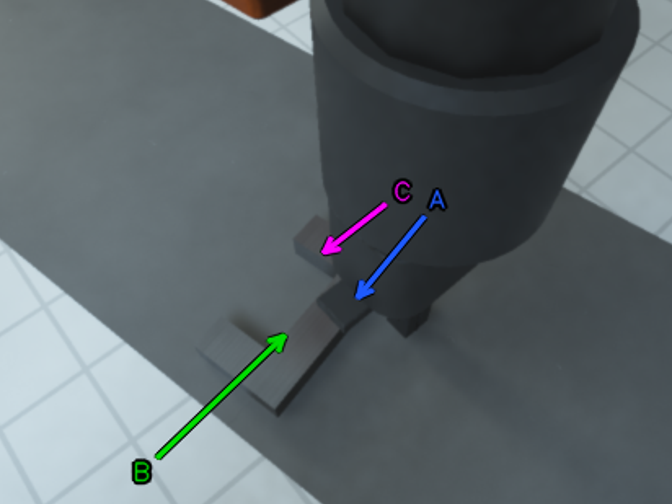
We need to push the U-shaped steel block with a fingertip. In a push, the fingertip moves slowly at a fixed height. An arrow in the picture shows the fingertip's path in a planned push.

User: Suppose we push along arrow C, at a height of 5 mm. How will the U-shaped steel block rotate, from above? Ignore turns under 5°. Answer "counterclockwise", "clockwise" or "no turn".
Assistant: counterclockwise
